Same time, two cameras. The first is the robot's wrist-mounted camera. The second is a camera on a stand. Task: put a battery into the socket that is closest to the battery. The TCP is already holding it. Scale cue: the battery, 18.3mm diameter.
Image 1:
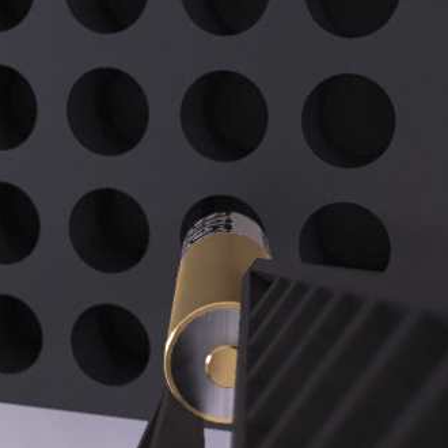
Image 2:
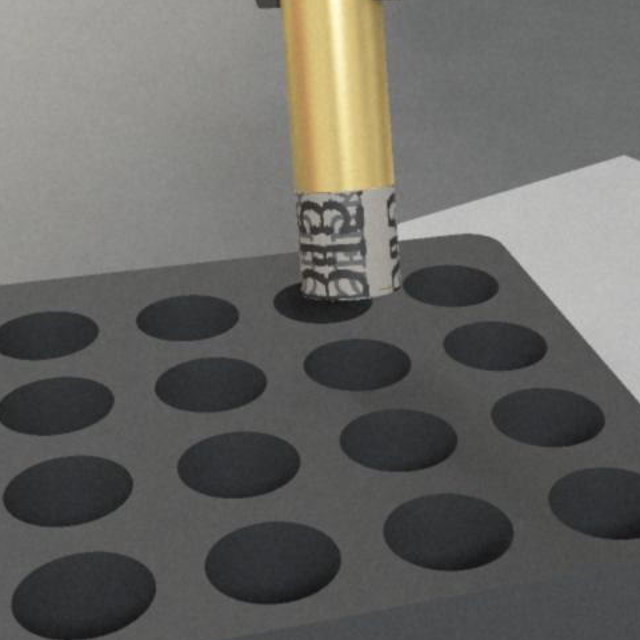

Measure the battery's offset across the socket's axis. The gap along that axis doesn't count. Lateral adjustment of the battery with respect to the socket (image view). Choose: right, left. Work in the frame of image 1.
Left
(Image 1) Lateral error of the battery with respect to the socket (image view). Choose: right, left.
Right
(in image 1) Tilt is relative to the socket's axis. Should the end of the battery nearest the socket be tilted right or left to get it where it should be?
right
